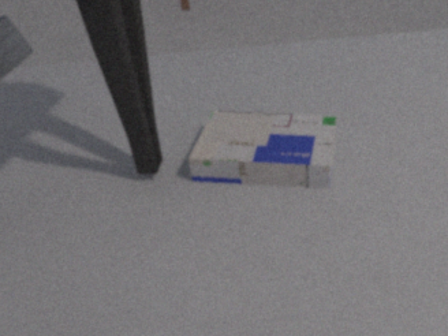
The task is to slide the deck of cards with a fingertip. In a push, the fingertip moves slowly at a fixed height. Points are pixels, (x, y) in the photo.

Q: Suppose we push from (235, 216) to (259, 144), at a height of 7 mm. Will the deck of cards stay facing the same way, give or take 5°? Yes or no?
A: No
